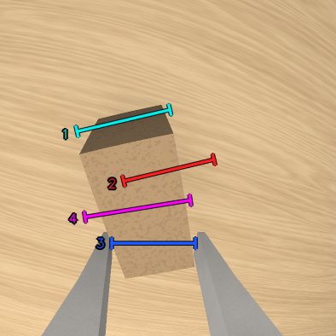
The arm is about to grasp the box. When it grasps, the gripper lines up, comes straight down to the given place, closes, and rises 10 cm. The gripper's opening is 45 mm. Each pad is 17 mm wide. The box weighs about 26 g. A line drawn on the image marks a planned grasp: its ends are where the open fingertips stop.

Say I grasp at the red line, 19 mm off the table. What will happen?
A finger hits the box on the way in.
